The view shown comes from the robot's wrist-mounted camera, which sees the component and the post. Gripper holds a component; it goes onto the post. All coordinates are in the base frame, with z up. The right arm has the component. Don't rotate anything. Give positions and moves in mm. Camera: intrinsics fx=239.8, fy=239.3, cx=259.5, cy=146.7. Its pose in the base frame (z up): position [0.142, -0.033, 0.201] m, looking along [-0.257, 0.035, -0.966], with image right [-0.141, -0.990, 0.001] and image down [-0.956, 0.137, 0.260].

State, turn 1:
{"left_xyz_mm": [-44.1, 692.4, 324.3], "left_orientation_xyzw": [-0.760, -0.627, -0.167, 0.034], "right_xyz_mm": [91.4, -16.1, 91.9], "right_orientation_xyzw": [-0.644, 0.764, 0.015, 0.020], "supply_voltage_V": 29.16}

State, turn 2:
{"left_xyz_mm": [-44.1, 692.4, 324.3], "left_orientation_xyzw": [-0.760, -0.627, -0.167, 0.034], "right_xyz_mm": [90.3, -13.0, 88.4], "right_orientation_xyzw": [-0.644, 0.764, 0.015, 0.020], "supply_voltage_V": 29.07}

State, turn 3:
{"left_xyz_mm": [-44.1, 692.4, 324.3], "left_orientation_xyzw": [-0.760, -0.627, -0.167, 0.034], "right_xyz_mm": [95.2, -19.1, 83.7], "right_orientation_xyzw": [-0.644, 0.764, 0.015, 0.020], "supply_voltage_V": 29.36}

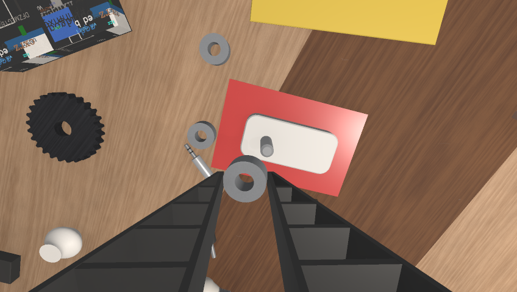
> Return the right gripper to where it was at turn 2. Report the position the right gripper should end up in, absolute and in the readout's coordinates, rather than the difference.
[90.3, -13.0, 88.4]

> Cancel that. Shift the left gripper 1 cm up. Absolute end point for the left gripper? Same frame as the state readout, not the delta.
[-44.1, 692.4, 334.3]

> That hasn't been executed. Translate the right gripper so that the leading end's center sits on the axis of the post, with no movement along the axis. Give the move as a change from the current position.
[1.8, -11.8, 0.0]
